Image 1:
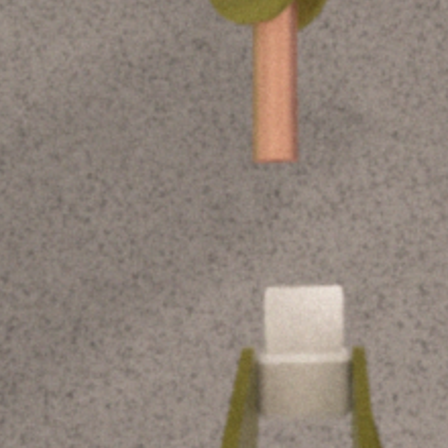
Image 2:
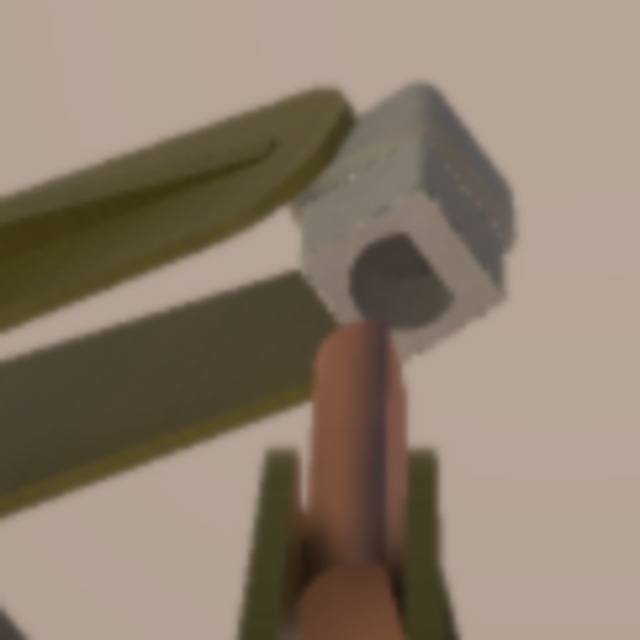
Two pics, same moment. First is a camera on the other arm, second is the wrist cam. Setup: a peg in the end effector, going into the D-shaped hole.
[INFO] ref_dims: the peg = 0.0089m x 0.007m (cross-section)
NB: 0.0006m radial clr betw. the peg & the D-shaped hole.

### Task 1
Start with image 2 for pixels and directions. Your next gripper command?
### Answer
Turn the peg 21° anticlockwise, as seen from its back end. Shift the peg 2.9 mm to the right and 4.3 mm away from the viewer. Then guide it straight in.
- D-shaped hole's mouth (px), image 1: (303, 286)
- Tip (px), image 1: (275, 161)
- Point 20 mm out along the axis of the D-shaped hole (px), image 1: (302, 184)
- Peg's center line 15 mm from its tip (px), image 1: (275, 86)
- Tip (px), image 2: (368, 367)
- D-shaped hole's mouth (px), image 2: (403, 282)
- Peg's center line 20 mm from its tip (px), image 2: (364, 492)
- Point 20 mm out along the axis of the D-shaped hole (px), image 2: (402, 386)
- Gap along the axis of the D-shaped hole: 24.6 mm
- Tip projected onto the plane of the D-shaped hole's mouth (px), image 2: (373, 240)
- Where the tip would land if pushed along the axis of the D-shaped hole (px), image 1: (276, 287)
